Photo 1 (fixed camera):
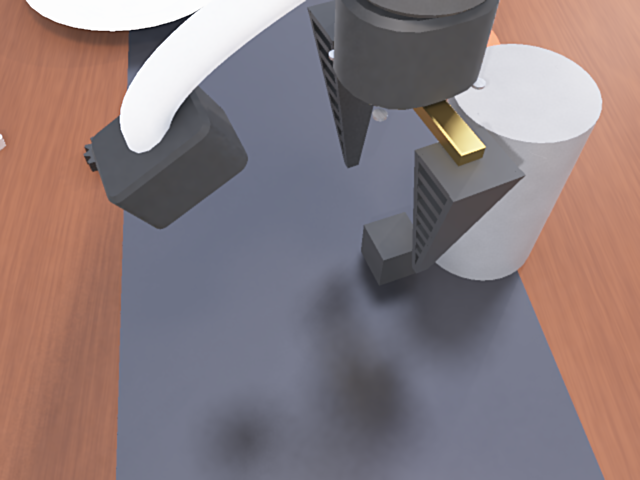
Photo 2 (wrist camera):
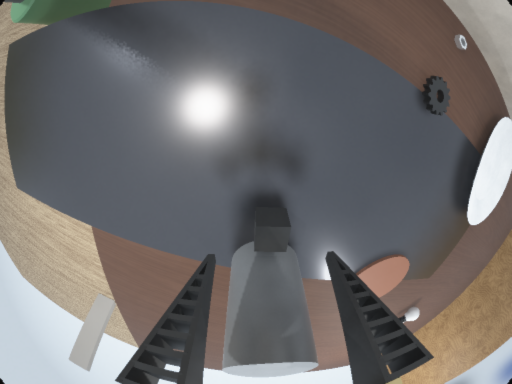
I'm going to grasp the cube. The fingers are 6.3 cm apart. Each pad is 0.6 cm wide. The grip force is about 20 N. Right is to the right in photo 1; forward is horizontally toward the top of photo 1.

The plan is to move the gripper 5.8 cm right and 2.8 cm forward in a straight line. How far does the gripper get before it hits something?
About 4.9 cm
